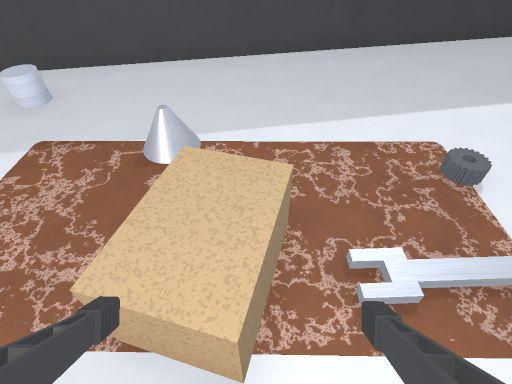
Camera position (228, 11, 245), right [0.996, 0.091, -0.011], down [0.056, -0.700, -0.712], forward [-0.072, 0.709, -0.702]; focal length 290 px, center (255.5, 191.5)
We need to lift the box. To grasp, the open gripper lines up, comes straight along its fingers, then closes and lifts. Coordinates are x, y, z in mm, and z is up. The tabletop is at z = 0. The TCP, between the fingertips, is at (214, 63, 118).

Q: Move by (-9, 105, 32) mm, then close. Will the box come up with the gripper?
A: No.
